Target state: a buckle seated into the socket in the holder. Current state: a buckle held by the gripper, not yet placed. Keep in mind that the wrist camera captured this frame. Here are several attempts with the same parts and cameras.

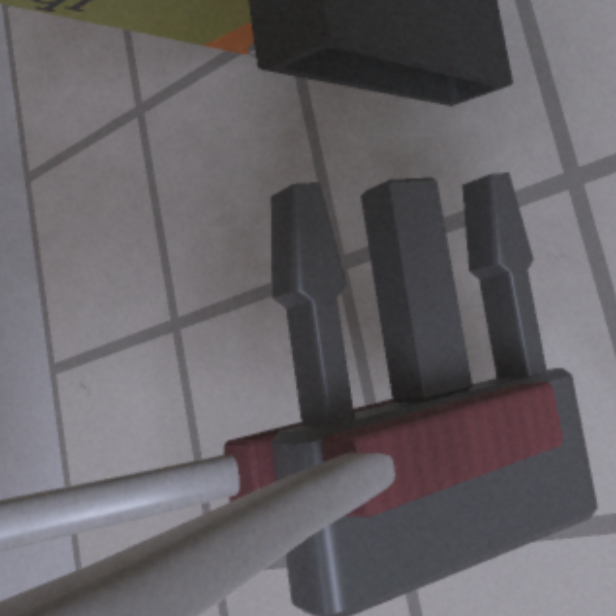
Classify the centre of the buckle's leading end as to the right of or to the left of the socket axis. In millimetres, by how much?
left, 2.6 mm
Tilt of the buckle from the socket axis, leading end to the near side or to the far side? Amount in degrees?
0°
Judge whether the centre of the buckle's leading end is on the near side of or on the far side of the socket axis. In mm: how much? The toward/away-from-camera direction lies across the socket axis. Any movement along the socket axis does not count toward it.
near side, 3.9 mm
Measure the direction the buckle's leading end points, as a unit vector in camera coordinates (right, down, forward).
[-0.17, -0.97, 0.18]

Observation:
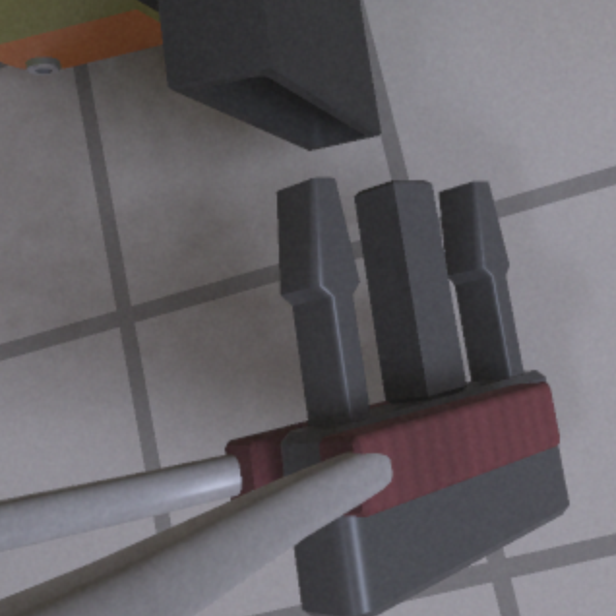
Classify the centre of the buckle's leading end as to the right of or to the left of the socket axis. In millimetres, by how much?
right, 10.7 mm
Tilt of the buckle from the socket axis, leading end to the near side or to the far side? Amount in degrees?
0°
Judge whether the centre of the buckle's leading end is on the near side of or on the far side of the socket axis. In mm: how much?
far side, 0.4 mm
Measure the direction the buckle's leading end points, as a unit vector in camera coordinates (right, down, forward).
[-0.17, -0.97, 0.18]

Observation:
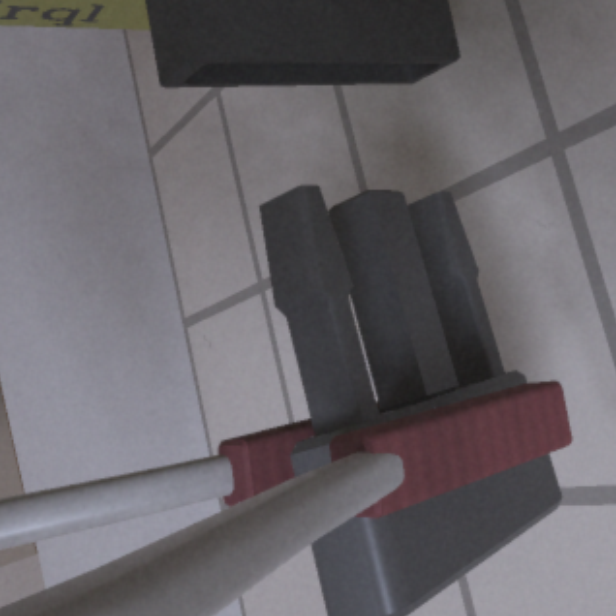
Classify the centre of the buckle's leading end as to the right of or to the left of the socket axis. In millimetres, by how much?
right, 2.2 mm
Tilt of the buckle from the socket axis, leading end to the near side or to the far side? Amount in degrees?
far side, 7°
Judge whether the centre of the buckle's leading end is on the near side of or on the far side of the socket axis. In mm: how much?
near side, 2.1 mm
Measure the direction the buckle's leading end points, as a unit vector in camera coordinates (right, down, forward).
[-0.29, -0.93, 0.23]

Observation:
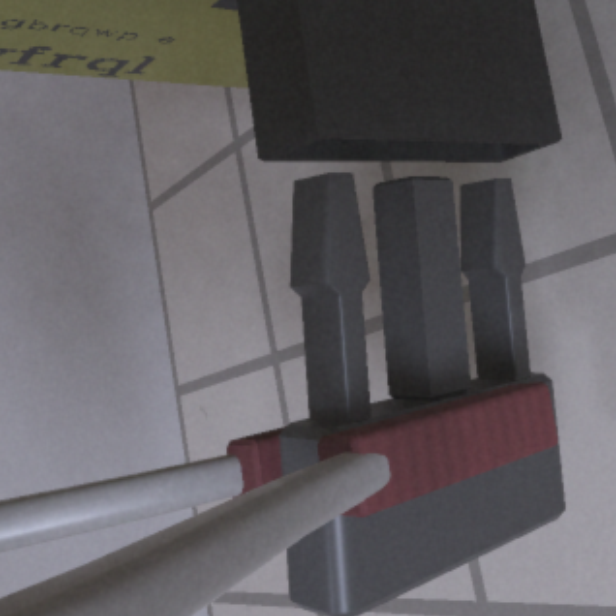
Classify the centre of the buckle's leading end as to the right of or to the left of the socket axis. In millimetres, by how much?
left, 2.1 mm
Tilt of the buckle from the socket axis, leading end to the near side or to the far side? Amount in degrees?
near side, 3°
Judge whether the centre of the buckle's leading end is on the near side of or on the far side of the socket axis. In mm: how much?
far side, 1.8 mm
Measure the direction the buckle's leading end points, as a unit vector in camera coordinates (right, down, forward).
[-0.09, -0.99, 0.13]

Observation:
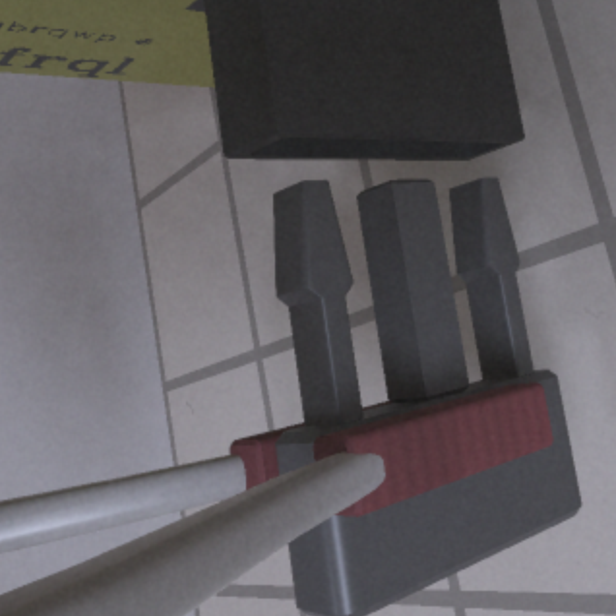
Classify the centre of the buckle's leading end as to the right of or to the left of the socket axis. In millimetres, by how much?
0.0 mm
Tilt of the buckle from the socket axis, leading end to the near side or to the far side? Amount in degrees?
0°
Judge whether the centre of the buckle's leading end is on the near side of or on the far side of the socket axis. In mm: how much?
0.0 mm
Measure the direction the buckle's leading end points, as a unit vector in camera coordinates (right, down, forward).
[-0.17, -0.97, 0.18]
